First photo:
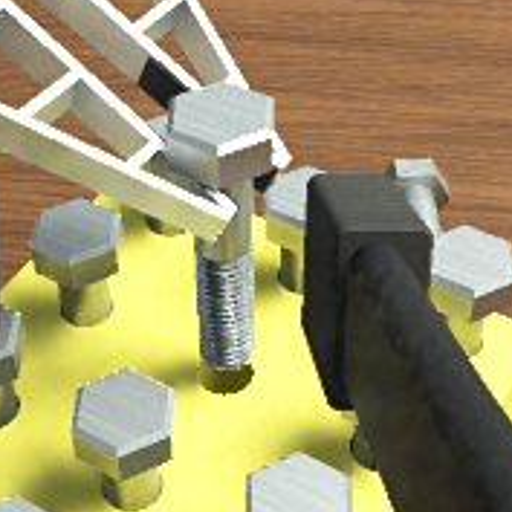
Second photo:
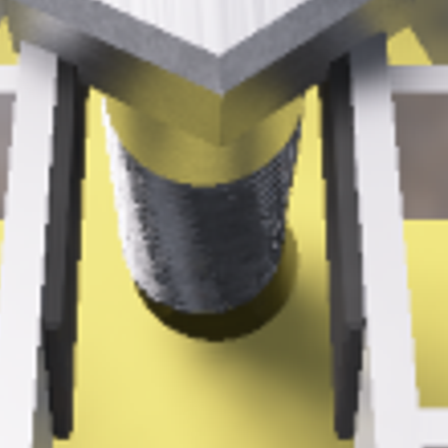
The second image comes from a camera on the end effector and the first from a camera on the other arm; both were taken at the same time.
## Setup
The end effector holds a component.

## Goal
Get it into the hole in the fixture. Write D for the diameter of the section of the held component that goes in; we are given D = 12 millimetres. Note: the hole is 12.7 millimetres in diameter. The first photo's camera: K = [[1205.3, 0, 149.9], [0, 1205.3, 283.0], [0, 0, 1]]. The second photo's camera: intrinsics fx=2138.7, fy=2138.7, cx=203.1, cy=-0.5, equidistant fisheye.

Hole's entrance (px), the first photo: [225, 372]
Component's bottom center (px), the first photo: [226, 351]
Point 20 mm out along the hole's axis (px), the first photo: [223, 310]
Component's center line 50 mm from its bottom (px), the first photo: [221, 173]
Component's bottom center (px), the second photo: [203, 237]
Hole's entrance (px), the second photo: [214, 259]
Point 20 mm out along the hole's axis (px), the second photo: [216, 183]
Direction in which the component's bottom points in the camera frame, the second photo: [0.00, 0.37, 0.93]
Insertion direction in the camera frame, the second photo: [0.00, 0.37, 0.93]
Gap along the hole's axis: 6.5 mm
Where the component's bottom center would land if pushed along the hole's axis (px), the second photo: [203, 259]
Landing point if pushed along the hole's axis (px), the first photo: [227, 370]
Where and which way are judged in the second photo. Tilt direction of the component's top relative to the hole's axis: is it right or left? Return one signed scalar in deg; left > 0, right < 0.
0
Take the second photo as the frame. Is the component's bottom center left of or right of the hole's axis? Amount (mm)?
Left, 0.8 mm
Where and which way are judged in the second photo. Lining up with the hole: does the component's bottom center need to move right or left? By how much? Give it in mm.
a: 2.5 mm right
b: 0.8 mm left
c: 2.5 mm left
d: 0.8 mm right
d
